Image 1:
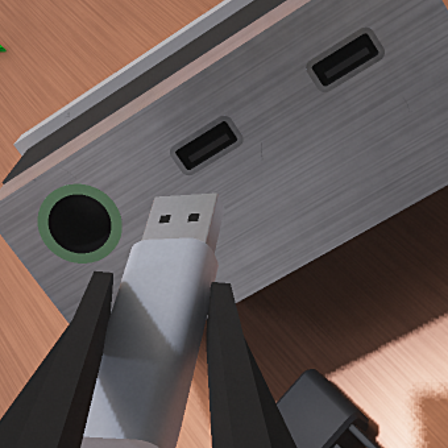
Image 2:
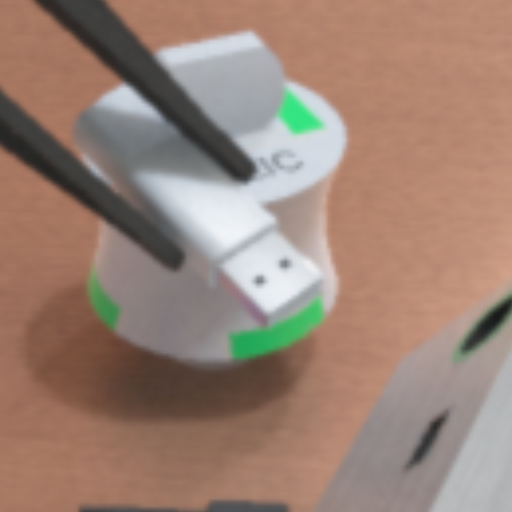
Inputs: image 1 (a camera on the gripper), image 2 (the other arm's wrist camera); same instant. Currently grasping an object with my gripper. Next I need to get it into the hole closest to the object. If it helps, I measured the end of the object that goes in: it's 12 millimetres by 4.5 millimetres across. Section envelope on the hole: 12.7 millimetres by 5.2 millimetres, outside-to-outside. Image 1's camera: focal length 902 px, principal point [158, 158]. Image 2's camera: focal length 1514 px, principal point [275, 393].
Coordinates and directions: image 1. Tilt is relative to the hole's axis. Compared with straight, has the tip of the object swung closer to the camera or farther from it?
closer
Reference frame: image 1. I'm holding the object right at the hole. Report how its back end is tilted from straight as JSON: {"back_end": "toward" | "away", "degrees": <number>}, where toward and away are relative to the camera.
{"back_end": "away", "degrees": 27.9}
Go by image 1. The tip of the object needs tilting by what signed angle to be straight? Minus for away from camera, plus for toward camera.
-27.9°
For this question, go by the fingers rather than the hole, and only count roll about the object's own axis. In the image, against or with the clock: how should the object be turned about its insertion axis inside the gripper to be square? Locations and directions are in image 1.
with the clock
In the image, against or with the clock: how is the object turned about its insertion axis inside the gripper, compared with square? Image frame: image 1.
against the clock
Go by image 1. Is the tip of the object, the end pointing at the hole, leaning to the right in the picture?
Yes
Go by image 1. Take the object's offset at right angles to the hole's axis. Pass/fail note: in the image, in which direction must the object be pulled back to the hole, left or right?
Right
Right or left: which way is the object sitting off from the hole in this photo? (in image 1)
left
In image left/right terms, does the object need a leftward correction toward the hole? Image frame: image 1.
No
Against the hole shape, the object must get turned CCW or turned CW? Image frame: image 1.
CCW
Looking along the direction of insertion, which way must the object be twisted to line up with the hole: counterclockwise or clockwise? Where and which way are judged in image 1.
counterclockwise
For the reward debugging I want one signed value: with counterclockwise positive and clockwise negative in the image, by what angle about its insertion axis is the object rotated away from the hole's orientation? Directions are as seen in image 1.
-20.0°
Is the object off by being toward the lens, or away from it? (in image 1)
Away from the lens, 1.0 mm.
